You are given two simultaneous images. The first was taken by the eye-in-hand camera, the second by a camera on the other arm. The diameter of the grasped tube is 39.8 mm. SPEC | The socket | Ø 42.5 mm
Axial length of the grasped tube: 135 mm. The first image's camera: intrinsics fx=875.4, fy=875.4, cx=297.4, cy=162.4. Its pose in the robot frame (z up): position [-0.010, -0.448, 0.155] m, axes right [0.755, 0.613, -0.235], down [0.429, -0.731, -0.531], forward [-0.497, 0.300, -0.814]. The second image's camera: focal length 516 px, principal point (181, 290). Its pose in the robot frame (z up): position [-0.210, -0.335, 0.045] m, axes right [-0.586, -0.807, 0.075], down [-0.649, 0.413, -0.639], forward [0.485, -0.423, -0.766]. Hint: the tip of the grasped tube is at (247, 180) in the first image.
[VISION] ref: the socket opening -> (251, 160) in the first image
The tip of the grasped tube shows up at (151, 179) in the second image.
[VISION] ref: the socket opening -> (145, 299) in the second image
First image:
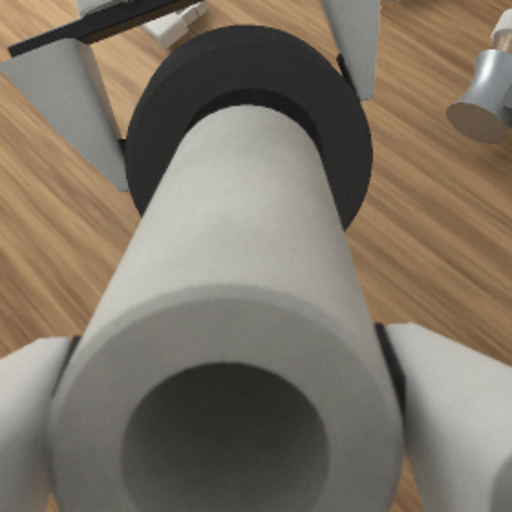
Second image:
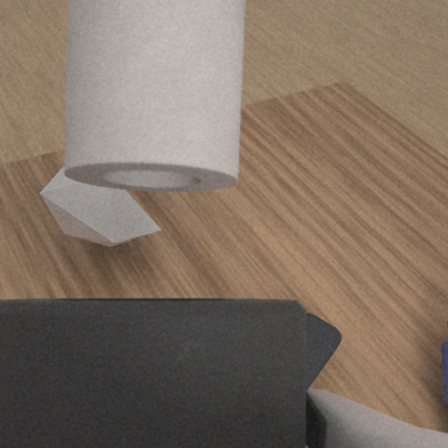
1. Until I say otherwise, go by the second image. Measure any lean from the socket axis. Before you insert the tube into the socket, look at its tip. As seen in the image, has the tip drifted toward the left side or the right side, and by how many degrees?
The left side, 2 degrees
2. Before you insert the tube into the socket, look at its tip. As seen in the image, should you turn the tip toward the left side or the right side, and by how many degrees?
The right side, 2 degrees
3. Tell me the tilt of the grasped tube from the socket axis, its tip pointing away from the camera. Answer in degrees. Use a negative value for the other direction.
3
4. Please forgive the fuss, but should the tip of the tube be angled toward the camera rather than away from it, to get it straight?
Yes
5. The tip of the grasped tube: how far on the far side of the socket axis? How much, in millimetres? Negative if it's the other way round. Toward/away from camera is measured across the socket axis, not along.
-2
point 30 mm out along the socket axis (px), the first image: (256, 187)
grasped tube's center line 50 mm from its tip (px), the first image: (243, 236)
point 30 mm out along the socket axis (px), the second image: (145, 172)
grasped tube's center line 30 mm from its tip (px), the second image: (156, 47)
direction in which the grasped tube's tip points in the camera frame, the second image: [-0.04, 1.00, 0.05]
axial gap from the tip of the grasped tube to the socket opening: 28 mm
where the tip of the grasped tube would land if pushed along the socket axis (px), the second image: (151, 299)
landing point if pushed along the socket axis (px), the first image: (244, 155)
